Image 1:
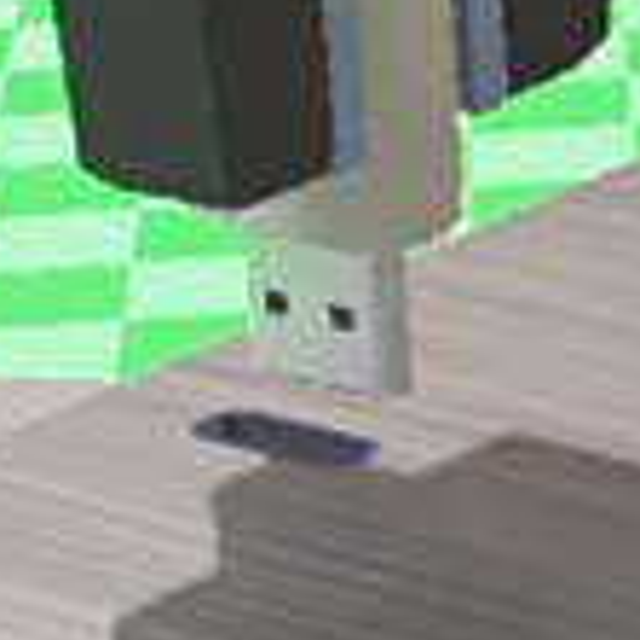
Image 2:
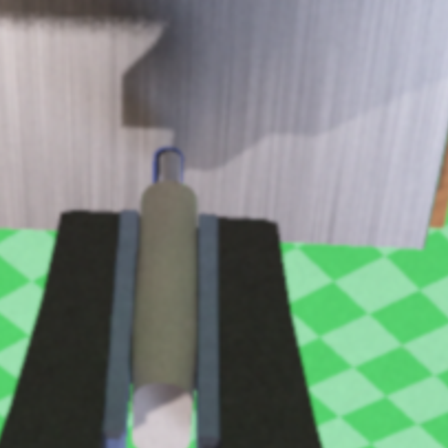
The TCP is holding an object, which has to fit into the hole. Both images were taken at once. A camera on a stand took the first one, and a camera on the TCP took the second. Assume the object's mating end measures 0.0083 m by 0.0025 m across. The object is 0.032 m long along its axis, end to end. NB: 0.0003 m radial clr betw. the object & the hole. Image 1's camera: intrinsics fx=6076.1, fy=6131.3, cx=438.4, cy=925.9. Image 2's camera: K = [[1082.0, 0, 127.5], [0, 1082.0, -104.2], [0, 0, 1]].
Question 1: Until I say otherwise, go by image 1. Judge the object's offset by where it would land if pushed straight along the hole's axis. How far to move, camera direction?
3 mm away from the camera.
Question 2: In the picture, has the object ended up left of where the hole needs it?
No
